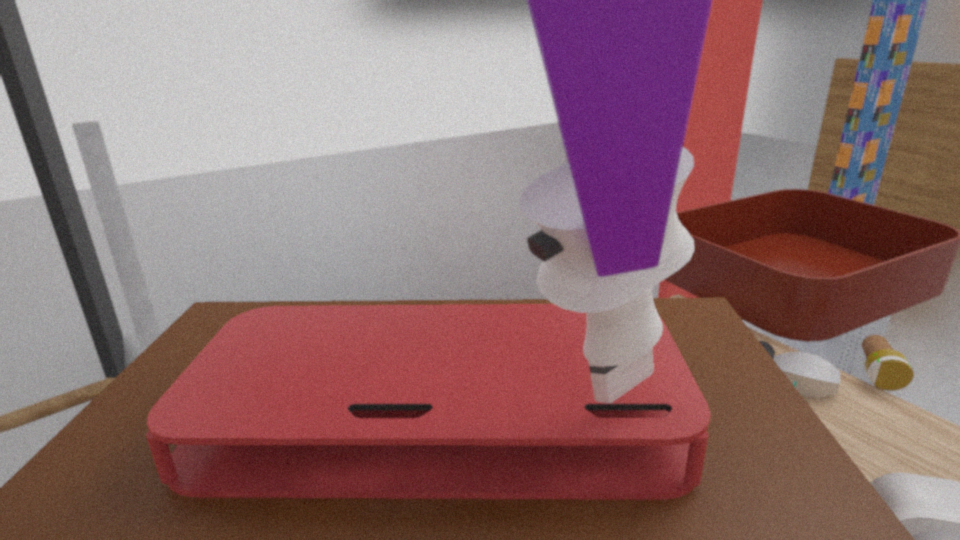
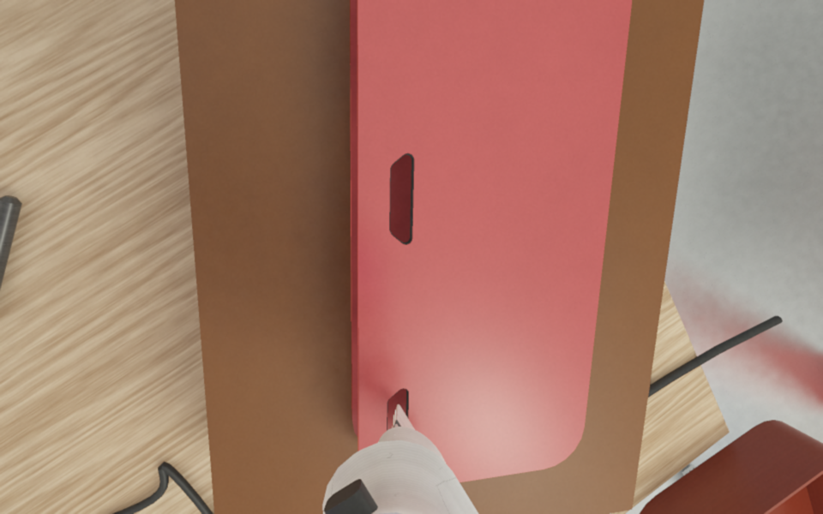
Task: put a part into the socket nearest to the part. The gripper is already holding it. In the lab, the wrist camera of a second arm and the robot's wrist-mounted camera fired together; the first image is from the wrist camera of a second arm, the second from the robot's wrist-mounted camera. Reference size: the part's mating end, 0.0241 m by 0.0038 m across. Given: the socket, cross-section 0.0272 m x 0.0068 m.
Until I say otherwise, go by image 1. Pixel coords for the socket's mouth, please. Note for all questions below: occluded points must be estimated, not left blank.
(629, 410)
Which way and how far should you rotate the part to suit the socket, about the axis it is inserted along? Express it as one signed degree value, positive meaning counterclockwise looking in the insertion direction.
-32°
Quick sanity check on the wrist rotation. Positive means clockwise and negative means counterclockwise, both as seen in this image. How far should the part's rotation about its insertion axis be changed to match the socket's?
32°
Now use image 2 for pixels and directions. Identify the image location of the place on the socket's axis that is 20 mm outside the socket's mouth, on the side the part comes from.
(411, 465)
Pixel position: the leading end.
(413, 437)
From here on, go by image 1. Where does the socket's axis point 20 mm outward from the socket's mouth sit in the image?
(634, 356)
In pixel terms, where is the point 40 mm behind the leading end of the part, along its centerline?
(617, 290)
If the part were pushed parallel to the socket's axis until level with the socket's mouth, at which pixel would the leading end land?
(626, 403)
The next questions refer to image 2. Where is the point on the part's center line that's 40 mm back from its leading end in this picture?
(413, 511)
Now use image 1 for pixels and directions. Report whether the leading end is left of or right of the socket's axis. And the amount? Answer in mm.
Left, 1.1 mm
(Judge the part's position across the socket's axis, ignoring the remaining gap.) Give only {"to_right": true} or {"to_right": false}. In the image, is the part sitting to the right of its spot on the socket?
{"to_right": false}
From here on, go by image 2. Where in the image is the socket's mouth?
(397, 426)
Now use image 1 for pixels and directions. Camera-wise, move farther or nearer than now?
Nearer
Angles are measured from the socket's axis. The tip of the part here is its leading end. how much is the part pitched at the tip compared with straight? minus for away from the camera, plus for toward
-16°
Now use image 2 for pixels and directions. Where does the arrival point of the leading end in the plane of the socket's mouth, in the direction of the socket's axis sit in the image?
(408, 424)
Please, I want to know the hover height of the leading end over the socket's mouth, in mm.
7.2 mm
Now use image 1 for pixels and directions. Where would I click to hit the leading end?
(628, 384)
